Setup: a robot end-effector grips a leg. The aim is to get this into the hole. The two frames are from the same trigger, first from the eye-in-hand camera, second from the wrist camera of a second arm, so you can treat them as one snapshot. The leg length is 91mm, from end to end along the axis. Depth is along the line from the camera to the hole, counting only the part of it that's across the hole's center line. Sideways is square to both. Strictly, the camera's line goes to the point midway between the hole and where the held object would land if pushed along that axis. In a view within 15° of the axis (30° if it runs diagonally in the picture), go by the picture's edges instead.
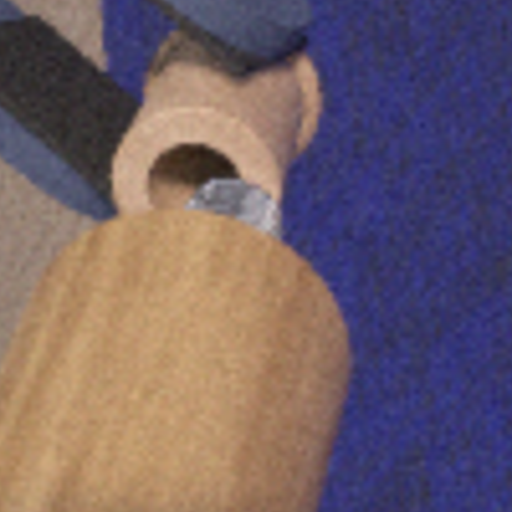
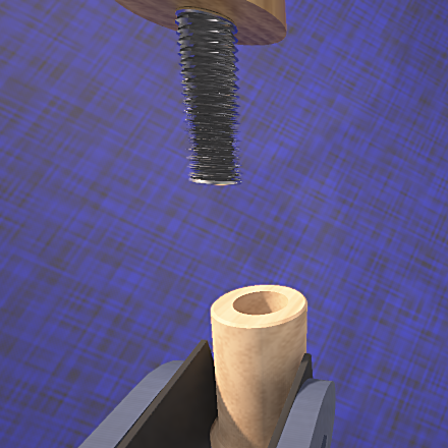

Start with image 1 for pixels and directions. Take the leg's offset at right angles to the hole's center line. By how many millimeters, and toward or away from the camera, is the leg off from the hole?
7.1 mm toward the camera.

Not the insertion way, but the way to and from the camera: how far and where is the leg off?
7.1 mm too close to the camera

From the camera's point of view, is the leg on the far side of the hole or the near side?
The near side

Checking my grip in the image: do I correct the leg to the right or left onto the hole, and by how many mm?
Left, 4.0 mm
